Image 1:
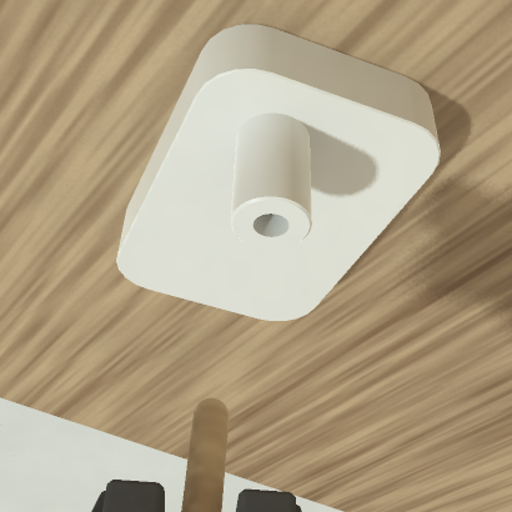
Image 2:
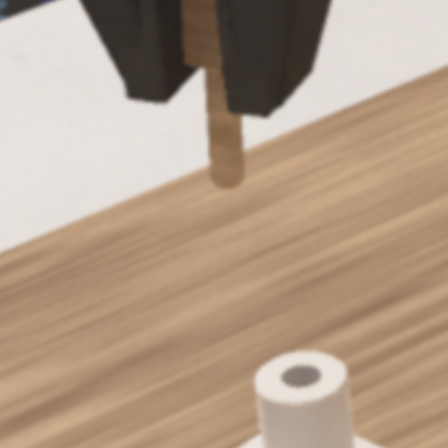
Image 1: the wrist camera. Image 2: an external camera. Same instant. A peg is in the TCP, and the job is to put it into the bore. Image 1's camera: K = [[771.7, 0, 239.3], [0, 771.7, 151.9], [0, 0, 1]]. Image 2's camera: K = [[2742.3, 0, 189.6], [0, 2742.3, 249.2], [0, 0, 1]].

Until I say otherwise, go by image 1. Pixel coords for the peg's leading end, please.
(212, 401)

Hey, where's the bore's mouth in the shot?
(271, 225)

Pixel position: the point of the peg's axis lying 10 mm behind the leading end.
(205, 469)

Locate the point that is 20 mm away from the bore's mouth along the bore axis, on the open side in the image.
(268, 332)

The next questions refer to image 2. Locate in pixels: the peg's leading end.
(228, 188)

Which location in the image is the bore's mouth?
(301, 376)

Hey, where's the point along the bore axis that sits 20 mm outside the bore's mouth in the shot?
(288, 255)

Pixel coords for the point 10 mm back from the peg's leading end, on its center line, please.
(224, 119)

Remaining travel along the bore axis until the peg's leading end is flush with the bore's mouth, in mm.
30.4 mm

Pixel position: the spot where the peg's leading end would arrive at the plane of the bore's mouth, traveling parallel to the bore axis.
(249, 373)

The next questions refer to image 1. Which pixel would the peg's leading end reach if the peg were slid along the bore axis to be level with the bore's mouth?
(225, 228)

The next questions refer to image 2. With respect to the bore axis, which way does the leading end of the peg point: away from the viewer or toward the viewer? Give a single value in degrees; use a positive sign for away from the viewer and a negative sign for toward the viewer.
-9

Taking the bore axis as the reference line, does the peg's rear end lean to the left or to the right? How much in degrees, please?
3° right

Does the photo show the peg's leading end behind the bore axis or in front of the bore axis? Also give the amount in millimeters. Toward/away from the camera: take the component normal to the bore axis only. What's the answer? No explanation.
2.1 mm behind

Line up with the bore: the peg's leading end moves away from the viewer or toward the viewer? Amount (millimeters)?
2.1 mm toward

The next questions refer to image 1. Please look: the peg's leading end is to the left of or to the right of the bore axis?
Left
